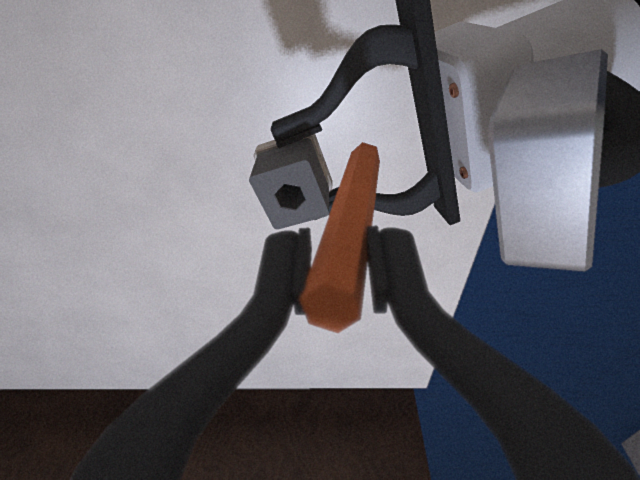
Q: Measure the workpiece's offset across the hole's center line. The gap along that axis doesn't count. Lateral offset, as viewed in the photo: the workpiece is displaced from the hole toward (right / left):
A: Right
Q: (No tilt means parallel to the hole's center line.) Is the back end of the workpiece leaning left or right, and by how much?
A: Left, 8.8°
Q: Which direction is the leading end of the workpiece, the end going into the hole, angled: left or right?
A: right
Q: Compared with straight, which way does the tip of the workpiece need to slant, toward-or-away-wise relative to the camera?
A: Toward the camera
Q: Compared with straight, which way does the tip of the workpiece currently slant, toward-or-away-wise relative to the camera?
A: Away from the camera
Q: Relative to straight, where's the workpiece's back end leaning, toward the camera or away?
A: It's leaning toward the camera.
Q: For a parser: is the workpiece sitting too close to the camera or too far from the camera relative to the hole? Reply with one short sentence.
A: It is too close to the camera.
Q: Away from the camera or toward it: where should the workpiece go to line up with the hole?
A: Away from it
